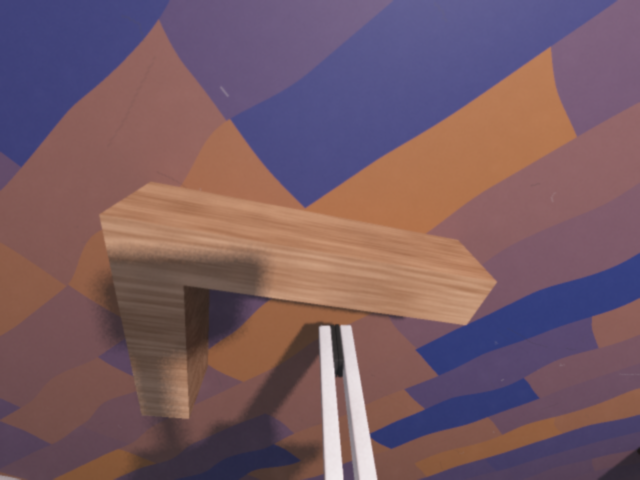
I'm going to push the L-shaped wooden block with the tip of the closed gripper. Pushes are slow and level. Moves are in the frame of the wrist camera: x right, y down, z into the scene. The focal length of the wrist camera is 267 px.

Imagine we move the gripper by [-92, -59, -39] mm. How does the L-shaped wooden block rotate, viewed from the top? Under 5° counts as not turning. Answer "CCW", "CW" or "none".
none
